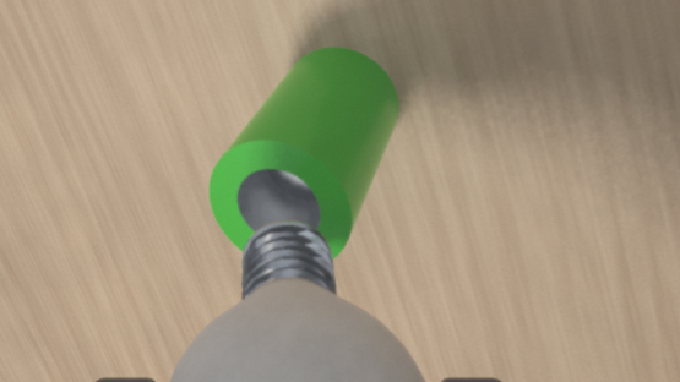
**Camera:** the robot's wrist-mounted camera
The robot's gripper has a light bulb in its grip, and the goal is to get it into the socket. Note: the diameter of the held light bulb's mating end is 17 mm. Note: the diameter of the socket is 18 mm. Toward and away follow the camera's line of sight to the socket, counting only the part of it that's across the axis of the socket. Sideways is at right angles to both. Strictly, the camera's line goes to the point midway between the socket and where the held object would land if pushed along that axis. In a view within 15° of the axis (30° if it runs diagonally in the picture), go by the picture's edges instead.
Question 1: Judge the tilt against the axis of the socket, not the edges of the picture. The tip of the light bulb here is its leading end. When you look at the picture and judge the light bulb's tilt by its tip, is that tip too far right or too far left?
The tip is too far left.
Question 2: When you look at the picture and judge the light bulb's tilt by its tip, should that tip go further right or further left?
The tip should go further right.
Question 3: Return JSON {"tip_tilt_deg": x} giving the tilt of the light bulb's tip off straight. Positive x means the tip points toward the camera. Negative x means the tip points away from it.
{"tip_tilt_deg": -8}
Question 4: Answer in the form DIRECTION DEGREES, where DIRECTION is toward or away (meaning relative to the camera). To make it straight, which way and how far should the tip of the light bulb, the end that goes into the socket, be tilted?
toward 8
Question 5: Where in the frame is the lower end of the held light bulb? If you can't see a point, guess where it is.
(287, 254)
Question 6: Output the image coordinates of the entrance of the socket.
(278, 207)
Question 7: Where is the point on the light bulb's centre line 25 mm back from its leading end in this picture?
(292, 357)
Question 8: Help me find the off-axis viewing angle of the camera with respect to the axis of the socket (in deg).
39 degrees
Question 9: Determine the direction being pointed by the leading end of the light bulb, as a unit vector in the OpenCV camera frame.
[0.00, -0.38, 0.93]
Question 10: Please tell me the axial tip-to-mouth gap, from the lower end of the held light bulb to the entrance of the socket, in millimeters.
11 mm
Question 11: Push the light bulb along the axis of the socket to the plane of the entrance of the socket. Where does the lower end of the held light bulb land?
(304, 220)
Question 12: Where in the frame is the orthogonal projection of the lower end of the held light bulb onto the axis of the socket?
(258, 240)
